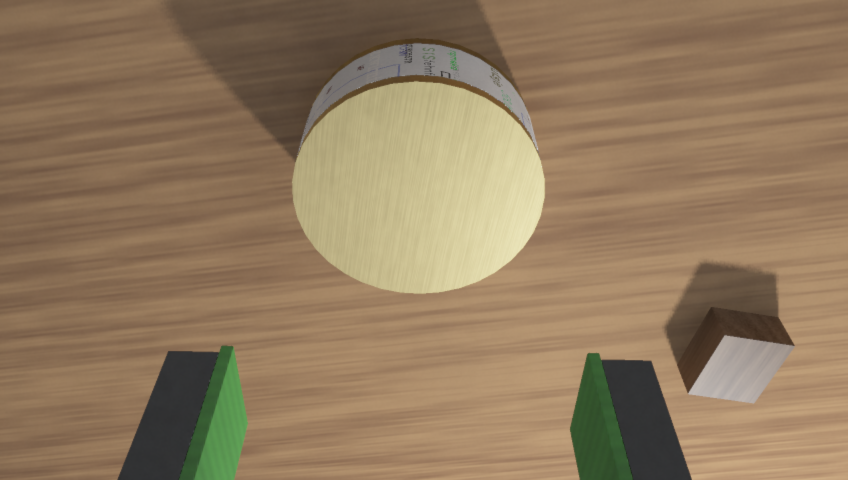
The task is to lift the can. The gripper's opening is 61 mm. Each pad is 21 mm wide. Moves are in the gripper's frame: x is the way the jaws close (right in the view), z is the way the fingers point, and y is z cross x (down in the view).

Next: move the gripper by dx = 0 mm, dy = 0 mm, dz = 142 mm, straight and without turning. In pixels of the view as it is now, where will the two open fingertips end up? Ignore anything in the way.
(327, 65) and (506, 70)

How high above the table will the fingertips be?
7 mm

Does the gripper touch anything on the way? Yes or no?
Yes

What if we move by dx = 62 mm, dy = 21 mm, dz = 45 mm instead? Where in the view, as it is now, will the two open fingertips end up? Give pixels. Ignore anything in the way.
(539, 307) and (781, 312)
